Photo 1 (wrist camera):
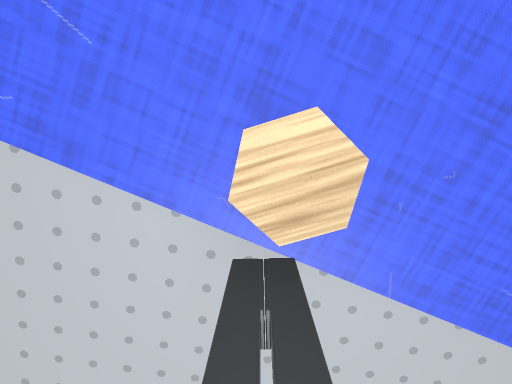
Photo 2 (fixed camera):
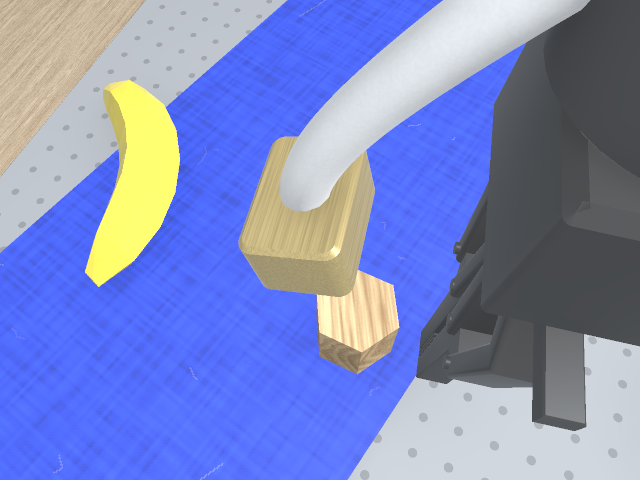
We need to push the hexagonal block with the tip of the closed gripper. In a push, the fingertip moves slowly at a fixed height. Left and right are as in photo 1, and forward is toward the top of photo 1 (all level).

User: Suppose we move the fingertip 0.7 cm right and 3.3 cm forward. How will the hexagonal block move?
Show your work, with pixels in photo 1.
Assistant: The push goes from [263, 275] to [286, 183].
In photo 1, it goes mostly up.
The center of mass is at [290, 171].
The push's line passes through the center of mass.
Pushing up, through the center of mass, slides it with almost no turn.
Answer: It slides along with almost no turn.

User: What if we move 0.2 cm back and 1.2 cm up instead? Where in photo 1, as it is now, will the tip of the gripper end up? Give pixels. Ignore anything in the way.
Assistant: [264, 303]

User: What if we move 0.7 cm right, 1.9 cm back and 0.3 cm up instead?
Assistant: [282, 329]

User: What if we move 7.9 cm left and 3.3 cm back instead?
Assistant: [55, 351]
